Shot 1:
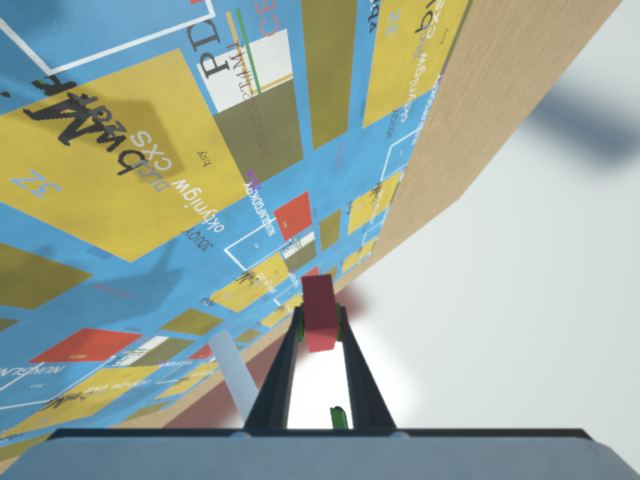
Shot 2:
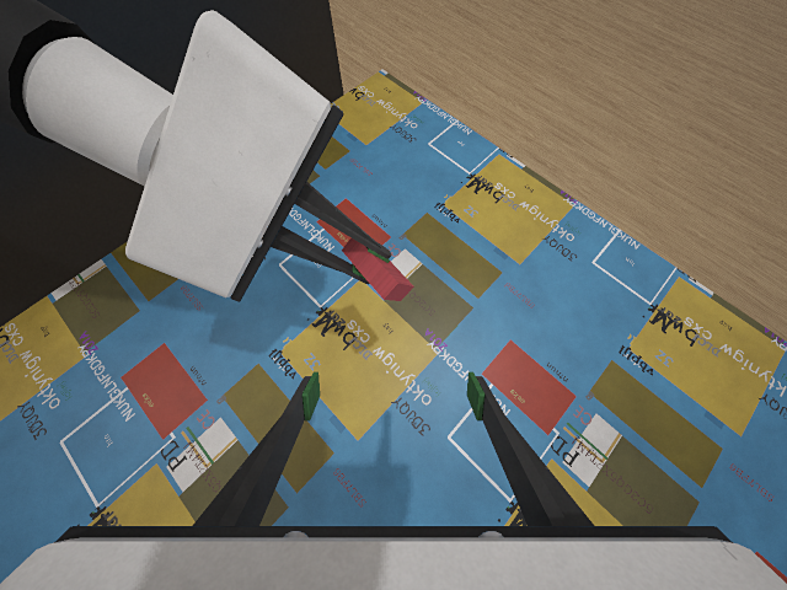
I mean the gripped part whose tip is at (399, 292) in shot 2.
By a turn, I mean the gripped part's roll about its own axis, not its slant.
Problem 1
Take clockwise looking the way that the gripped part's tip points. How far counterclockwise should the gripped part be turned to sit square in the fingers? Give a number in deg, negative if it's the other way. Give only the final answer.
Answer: -6

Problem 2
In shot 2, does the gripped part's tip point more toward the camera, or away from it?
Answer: toward

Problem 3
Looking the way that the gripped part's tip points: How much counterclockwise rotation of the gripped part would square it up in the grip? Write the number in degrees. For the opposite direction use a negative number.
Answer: -6

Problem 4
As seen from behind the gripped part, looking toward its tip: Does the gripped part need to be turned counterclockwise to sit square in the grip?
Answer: no

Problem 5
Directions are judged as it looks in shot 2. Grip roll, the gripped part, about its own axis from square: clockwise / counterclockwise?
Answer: clockwise
